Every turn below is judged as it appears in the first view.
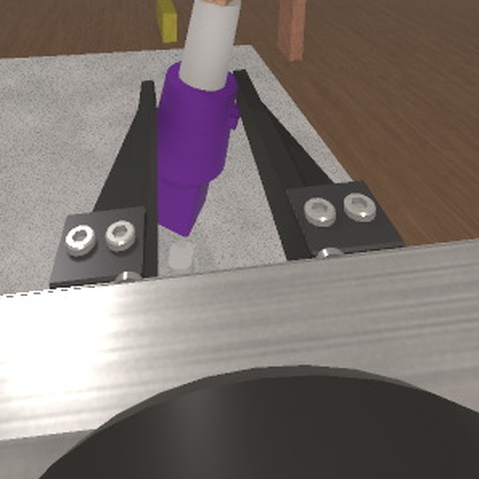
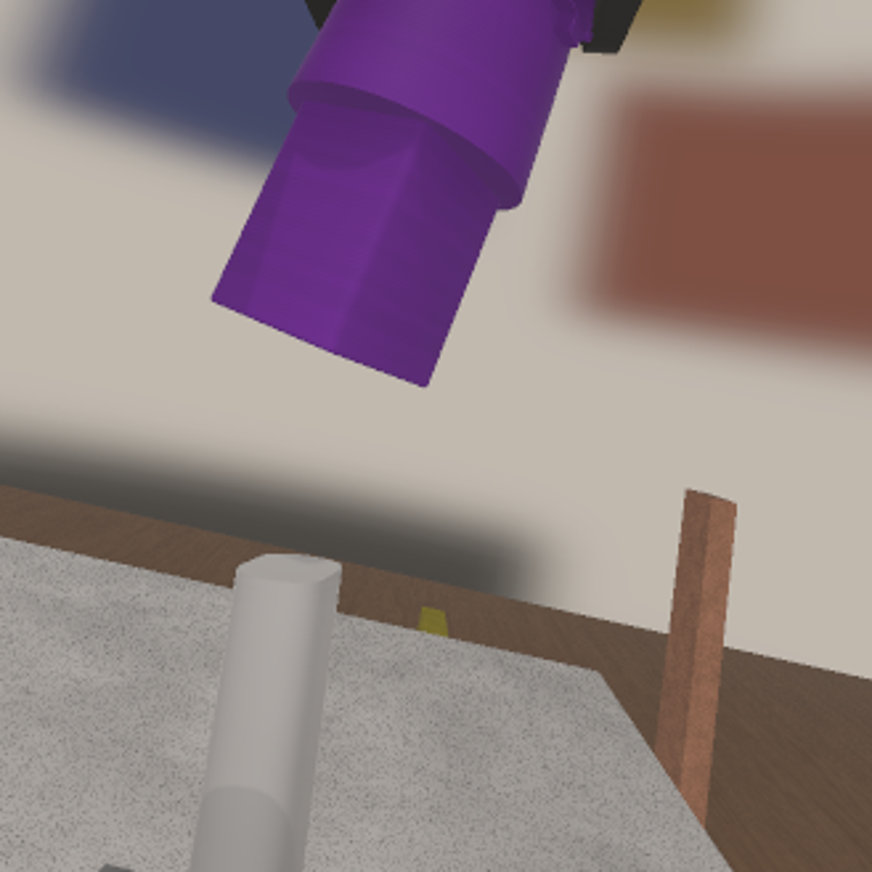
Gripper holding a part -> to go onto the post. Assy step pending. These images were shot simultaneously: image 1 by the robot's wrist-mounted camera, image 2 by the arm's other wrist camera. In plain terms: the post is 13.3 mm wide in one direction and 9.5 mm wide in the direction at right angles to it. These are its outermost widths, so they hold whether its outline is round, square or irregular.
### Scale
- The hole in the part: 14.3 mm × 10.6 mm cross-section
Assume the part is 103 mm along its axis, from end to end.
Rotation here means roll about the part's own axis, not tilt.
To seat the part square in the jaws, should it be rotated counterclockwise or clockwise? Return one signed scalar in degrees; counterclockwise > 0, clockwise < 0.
25
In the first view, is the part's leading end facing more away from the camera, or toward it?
away
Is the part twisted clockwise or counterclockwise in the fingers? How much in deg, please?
25 degrees clockwise
